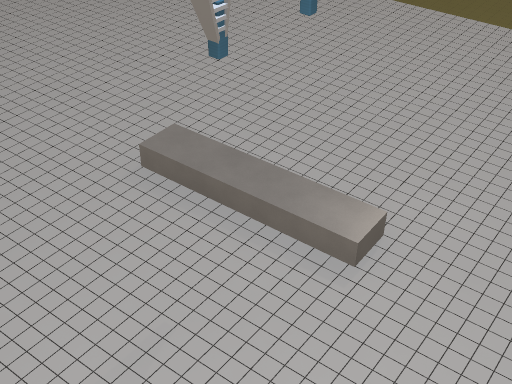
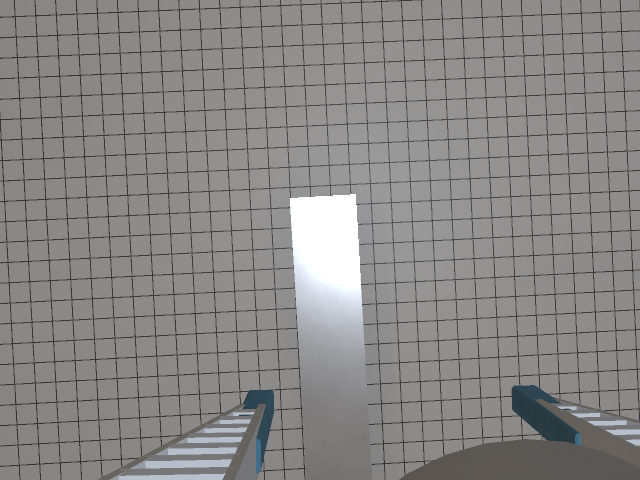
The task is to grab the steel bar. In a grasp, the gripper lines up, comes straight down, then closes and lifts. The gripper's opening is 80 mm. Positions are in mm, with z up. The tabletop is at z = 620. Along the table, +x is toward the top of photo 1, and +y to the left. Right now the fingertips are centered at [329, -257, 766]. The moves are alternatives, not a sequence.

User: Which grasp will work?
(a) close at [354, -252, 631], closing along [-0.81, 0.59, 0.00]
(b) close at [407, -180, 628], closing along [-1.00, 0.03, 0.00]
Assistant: (a)

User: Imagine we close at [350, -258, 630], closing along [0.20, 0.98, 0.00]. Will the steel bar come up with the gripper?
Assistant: No

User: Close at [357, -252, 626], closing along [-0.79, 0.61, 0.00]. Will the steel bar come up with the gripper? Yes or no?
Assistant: Yes

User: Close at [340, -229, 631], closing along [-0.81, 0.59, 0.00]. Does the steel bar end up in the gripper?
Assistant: No

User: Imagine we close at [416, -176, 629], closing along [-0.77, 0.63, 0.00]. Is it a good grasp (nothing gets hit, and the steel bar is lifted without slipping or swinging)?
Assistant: No.

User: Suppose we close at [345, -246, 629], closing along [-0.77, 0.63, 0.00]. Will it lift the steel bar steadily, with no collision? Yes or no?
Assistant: Yes

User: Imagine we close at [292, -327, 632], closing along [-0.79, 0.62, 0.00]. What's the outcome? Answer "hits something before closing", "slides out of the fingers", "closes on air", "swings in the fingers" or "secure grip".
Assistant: swings in the fingers

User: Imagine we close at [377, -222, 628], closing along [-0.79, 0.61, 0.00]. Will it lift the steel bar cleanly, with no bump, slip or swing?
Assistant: No
